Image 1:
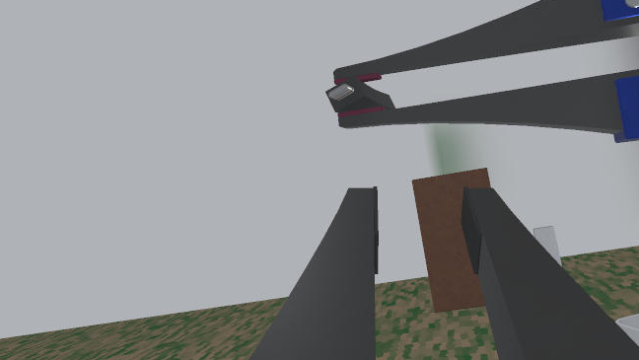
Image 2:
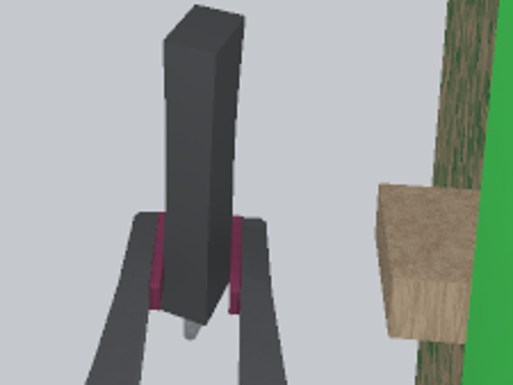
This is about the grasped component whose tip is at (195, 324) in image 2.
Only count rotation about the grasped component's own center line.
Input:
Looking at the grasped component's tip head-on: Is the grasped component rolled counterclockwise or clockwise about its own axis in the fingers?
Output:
Counterclockwise
